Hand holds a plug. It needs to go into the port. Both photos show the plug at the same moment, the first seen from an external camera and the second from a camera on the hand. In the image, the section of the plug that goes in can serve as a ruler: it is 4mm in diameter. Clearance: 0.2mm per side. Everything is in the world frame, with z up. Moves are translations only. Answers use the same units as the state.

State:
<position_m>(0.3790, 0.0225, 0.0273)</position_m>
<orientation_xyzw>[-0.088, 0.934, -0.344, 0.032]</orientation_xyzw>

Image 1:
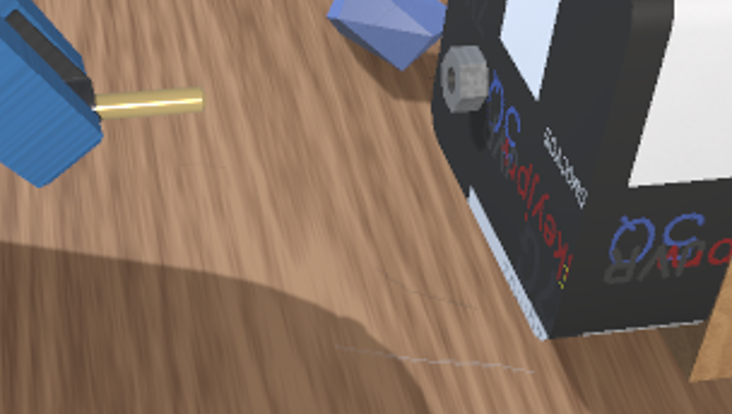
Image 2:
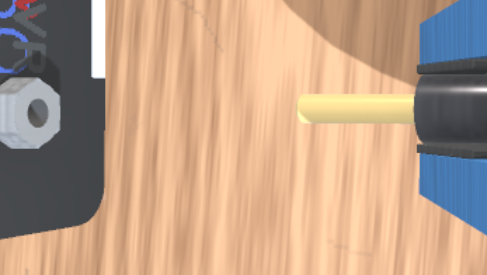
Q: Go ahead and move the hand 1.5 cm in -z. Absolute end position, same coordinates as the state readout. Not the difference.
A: (0.3790, 0.0225, 0.0123)
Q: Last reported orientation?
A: [-0.088, 0.934, -0.344, 0.032]
